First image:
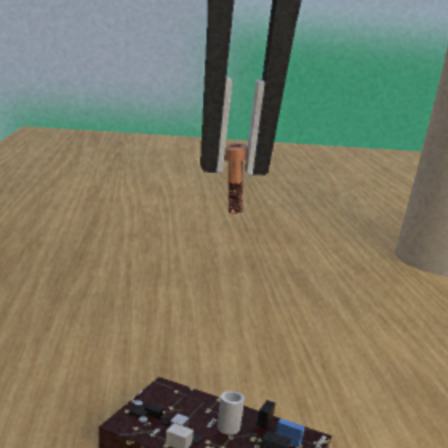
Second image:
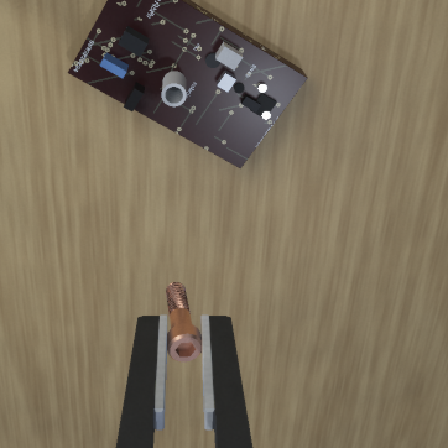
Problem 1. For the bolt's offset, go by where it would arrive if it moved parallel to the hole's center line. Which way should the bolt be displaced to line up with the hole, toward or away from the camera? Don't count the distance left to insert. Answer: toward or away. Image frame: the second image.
toward
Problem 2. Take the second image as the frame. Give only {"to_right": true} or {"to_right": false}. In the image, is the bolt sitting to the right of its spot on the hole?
{"to_right": true}
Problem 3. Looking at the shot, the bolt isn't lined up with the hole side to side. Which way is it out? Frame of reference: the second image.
Right
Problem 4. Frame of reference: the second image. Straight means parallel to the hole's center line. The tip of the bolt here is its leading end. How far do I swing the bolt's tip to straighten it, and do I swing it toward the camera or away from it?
2°, toward the camera
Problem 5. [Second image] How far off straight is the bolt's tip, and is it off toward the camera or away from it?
2°, away from the camera
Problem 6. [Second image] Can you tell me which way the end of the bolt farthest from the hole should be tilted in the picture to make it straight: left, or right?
Left
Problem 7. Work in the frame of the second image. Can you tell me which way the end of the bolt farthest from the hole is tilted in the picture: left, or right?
Right
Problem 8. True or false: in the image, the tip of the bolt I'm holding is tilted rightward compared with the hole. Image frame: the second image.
False
